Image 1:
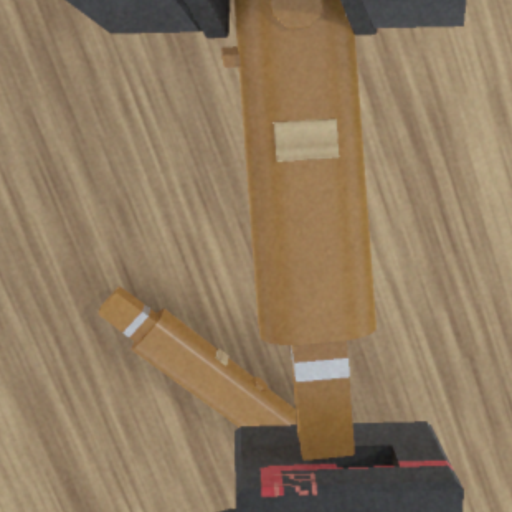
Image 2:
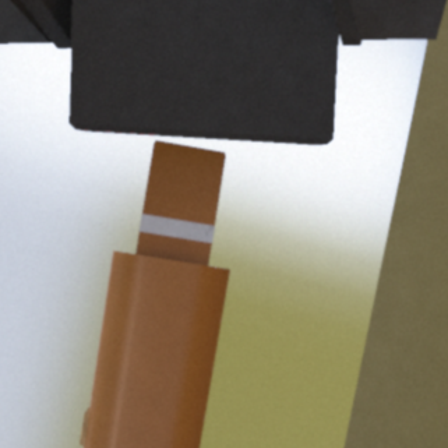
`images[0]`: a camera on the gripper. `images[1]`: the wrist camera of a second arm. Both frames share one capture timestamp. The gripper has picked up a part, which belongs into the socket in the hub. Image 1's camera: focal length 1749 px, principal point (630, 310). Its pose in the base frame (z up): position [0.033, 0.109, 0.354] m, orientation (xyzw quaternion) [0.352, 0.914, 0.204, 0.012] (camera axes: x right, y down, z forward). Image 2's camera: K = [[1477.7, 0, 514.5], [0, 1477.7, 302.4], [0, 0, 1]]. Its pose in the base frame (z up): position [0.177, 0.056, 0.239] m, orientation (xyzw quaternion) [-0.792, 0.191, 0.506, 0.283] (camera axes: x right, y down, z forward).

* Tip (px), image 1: (325, 444)
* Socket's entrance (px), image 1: (365, 456)
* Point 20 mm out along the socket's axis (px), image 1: (364, 208)
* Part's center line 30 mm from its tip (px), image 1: (298, 72)
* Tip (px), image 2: (190, 147)
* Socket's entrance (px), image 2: (182, 137)
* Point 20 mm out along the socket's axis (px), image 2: (174, 355)
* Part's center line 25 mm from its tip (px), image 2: (145, 425)
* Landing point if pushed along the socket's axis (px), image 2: (191, 137)
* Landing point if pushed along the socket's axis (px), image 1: (325, 455)
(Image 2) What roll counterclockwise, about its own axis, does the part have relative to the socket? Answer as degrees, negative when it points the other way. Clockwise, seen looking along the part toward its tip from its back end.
1
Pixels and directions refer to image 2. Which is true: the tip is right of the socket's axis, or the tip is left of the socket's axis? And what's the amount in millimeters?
Right, 0.7 mm
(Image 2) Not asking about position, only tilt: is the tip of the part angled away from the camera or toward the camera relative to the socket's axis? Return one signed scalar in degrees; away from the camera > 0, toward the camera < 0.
4
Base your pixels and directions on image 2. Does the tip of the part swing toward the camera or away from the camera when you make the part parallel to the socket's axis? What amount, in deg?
Toward, 4 deg
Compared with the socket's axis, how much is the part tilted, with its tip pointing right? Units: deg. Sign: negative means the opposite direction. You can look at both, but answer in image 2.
7
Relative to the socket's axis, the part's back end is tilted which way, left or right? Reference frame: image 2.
Left
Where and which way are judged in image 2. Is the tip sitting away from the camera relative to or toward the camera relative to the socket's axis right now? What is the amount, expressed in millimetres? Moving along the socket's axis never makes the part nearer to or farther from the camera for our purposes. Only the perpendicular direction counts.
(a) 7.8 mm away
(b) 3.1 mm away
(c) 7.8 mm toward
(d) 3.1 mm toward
d
